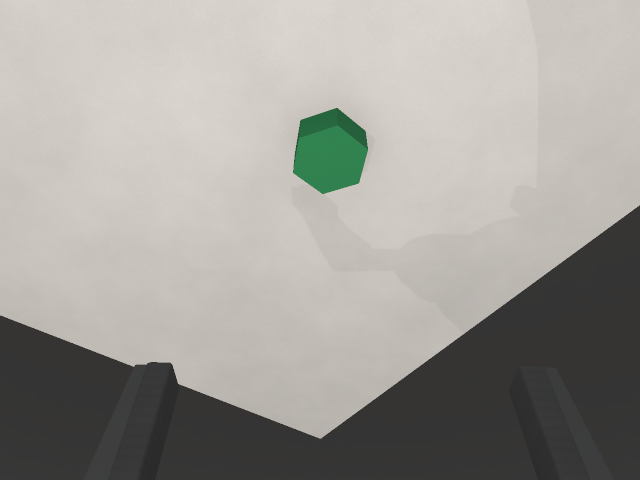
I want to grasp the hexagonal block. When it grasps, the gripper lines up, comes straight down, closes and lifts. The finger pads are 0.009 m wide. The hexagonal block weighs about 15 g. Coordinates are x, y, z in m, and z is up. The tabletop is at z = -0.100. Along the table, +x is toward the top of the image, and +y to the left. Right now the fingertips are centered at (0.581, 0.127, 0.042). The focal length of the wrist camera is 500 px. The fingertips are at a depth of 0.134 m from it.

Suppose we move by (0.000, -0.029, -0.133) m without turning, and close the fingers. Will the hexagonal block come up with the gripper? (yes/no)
no

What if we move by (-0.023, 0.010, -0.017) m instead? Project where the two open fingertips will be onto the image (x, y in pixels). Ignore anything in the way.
(170, 373) and (448, 375)

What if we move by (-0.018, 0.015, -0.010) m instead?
(146, 382) and (439, 385)

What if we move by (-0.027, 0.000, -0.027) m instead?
(208, 356) and (470, 358)
